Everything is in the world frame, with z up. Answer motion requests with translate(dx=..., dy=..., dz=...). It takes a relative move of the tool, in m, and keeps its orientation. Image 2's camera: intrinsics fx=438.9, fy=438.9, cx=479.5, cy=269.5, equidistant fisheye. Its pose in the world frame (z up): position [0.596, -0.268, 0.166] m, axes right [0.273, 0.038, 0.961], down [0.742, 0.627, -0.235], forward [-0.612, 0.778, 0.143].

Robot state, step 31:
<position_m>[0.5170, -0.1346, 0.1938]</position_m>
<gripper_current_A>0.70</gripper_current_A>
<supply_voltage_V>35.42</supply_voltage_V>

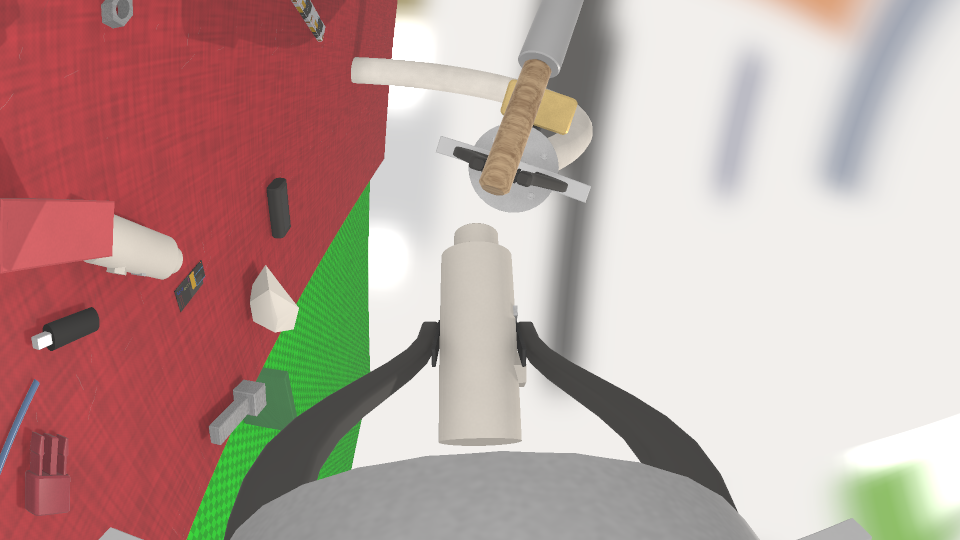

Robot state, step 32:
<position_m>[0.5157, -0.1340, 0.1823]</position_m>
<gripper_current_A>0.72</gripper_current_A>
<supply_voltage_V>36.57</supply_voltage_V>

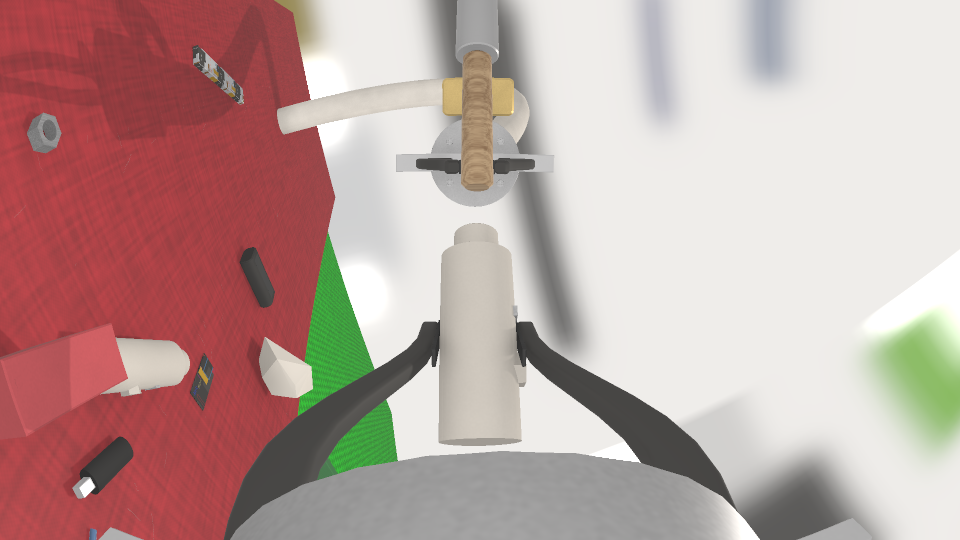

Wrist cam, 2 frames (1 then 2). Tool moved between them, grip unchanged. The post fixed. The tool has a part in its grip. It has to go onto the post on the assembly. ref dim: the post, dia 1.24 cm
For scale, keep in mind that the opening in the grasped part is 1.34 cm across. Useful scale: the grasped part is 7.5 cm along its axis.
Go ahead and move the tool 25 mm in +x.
translate(dx=0.0250, dy=0.0000, dz=0.0000)
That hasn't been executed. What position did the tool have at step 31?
[0.5170, -0.1346, 0.1938]
